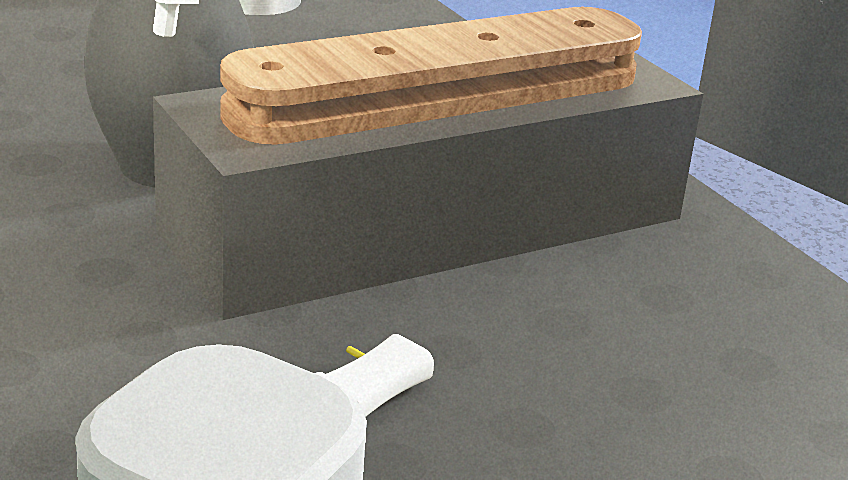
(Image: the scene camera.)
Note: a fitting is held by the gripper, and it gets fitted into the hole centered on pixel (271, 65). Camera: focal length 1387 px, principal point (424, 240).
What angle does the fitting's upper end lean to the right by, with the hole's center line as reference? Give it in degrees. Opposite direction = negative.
8

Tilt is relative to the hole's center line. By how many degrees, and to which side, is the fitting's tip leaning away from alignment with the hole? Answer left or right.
8 degrees, left

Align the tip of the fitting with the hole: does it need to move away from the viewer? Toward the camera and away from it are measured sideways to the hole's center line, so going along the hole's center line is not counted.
no

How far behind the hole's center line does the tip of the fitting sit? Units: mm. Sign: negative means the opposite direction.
15.2

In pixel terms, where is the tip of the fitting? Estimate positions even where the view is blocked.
(163, 33)

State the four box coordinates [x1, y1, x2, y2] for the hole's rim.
[259, 61, 283, 70]

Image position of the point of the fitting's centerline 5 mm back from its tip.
(166, 13)

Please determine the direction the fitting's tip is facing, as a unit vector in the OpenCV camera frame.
[-0.21, 0.89, 0.41]

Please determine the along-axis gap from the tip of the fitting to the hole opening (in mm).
1.6 mm

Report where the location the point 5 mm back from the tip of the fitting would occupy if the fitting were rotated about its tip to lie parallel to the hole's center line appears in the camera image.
(163, 13)

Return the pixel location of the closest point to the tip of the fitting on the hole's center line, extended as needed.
(271, 59)

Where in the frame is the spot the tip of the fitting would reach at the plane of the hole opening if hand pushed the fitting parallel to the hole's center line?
(164, 39)

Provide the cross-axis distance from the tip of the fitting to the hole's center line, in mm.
29.8 mm
